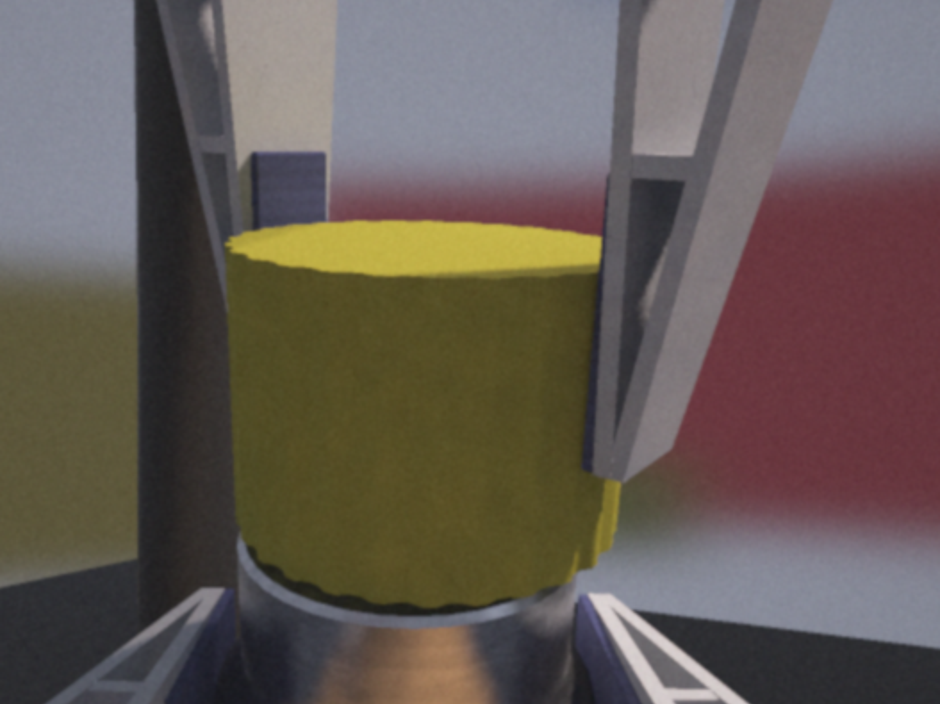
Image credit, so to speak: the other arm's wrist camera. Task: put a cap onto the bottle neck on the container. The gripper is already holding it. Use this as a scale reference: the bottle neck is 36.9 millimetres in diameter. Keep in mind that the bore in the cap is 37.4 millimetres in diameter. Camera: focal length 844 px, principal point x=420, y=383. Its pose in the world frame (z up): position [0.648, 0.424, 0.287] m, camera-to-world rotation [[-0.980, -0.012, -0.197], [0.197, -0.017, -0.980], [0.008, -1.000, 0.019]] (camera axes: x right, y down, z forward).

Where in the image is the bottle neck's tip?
x=409, y=527
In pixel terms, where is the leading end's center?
x=426, y=506
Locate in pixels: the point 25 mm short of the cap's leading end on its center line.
x=432, y=289
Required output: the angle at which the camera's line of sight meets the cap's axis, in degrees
65°
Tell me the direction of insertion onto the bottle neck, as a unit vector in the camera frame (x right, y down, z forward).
[-0.03, 0.96, 0.29]
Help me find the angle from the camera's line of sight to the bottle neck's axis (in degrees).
63°
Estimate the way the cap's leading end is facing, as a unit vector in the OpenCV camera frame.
[-0.03, 0.96, 0.29]
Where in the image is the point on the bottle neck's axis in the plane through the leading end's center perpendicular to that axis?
x=409, y=521
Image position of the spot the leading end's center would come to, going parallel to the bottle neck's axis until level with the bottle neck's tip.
x=425, y=512
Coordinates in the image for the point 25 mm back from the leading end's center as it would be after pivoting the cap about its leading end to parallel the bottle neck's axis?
x=432, y=289
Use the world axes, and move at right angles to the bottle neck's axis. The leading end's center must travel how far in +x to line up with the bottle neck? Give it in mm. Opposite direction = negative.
2.5
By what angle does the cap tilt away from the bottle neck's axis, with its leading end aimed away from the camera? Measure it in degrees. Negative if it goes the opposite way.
0
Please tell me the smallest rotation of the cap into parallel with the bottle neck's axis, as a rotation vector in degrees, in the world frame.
[0, 0, 0]
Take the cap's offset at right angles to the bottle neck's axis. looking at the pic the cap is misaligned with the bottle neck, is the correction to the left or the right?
to the left
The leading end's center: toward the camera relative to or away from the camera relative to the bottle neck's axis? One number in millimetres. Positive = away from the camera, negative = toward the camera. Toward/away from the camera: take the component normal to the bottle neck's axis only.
3.9
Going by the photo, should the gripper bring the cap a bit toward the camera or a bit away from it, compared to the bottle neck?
A bit toward the camera, 3.9 mm.
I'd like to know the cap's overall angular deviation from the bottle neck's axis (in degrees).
0°
